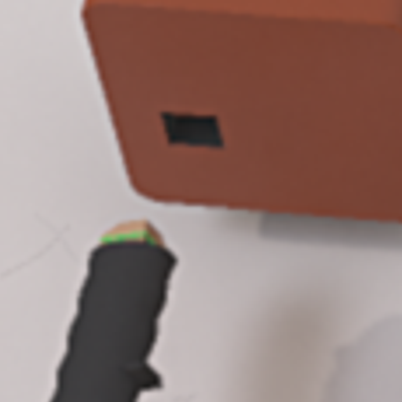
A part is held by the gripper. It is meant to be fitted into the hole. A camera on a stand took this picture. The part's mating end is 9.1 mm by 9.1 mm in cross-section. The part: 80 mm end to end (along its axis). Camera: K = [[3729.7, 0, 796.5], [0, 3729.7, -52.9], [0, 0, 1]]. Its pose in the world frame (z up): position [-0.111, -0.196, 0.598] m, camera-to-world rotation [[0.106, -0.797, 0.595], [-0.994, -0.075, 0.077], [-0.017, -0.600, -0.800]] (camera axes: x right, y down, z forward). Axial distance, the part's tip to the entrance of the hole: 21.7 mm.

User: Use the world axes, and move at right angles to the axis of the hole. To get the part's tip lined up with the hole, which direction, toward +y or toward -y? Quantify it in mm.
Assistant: 4.8 mm -y
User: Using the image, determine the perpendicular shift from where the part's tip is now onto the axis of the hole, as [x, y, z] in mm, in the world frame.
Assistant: [0.0, -4.8, -0.1]
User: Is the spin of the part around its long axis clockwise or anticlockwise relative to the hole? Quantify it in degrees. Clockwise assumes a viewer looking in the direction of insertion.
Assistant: Can't tell exactly from this view: probably between 4 deg anticlockwise and 34 deg anticlockwise. I'd look again from closer, or from another side.
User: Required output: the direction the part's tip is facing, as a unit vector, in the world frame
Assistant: [1.00, -0.01, 0.00]
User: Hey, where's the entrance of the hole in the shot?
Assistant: [192, 130]
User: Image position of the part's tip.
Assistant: [141, 228]
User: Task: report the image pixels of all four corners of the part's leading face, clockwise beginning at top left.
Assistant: [120, 222], [146, 218], [161, 235], [136, 238]
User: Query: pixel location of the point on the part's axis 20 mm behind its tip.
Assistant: [115, 324]
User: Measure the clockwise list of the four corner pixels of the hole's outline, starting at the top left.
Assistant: [161, 112], [216, 117], [223, 148], [169, 143]
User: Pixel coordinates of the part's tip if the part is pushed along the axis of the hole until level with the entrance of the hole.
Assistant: [166, 127]
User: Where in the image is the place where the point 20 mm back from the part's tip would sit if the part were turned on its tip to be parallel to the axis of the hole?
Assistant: [117, 325]
